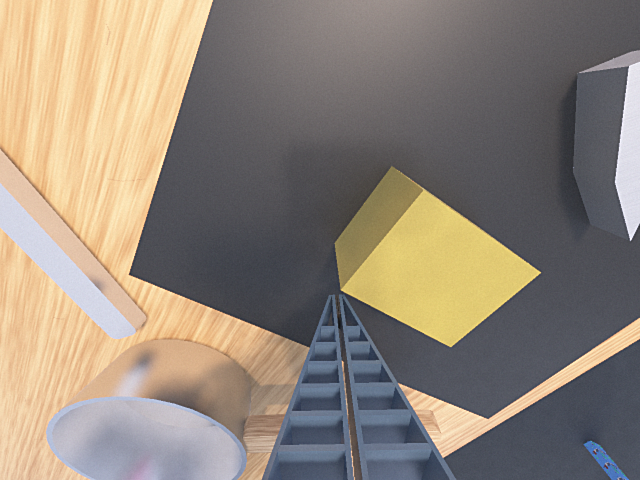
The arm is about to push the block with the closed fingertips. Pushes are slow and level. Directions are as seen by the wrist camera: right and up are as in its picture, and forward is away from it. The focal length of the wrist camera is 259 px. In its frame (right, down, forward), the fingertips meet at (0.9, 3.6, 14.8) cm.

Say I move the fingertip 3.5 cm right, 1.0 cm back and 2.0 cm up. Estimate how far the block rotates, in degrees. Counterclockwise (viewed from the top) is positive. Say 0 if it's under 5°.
0

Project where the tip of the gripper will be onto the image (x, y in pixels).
(402, 269)

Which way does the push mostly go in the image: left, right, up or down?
right

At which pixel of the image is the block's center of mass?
(420, 255)
